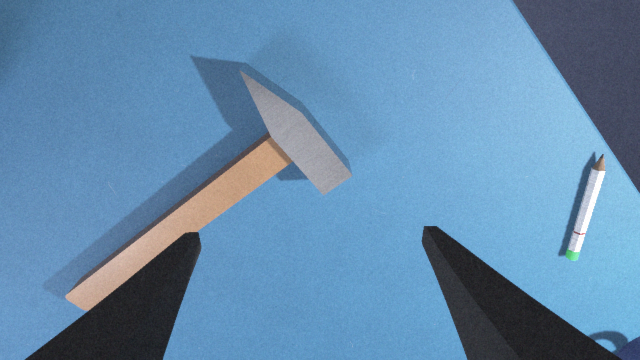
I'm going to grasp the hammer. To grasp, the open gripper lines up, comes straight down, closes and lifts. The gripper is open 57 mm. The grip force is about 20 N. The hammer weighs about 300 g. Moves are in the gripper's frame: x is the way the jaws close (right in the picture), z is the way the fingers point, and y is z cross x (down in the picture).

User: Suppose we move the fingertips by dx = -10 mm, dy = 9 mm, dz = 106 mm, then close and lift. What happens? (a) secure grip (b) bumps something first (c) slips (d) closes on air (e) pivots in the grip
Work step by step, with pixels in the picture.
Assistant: Open fingertips: (239, 133) and (344, 131)
Their height above the table: 28 mm
Way in: clear.
Between the pads: nothing. They close 6 mm short of it.
Answer: d

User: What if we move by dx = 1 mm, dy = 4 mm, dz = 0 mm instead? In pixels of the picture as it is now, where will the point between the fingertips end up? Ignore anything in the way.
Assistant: (317, 248)

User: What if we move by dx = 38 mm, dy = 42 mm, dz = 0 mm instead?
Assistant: (435, 340)

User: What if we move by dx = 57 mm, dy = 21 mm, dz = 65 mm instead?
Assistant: (434, 184)

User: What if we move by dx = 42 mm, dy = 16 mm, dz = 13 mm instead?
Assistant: (445, 249)

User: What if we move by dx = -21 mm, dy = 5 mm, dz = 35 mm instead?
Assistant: (252, 189)

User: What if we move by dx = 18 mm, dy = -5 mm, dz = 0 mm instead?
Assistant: (383, 219)

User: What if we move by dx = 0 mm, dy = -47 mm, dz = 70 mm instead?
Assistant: (307, 20)

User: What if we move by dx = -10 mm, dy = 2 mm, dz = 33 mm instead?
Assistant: (282, 184)
